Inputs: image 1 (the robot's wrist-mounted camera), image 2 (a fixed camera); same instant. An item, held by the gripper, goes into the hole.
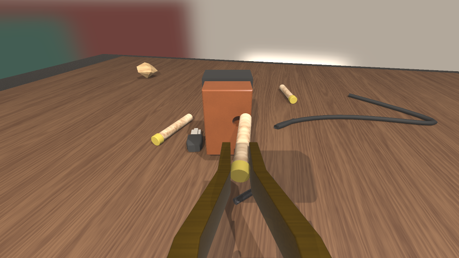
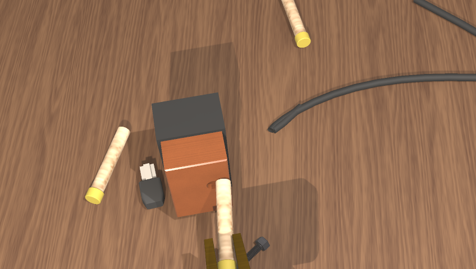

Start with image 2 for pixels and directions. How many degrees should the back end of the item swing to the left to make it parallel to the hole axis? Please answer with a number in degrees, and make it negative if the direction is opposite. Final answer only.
-7.2

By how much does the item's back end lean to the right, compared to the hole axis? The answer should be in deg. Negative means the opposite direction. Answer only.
-7.2

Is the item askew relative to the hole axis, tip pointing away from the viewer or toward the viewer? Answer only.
Toward

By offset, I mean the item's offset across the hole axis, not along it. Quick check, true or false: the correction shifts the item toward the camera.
False

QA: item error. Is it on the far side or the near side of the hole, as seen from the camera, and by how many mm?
Near side, 4.0 mm
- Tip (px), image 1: (245, 118)
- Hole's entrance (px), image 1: (238, 121)
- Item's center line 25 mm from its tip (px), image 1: (243, 134)
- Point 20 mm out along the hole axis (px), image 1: (239, 132)
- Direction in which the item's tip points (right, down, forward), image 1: [0.12, -0.58, 0.80]
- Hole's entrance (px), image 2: (214, 184)
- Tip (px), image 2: (223, 182)
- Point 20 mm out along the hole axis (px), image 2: (218, 208)
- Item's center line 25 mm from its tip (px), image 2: (224, 214)
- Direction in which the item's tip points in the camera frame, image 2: [-0.05, -0.87, 0.48]
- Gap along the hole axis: 1.3 mm
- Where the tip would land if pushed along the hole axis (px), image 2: (222, 180)
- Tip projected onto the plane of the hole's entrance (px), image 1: (245, 117)

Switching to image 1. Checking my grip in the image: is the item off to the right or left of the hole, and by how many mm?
Right, 7.1 mm

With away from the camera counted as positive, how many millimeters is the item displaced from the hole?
-3.2 mm

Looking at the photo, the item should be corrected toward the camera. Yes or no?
No
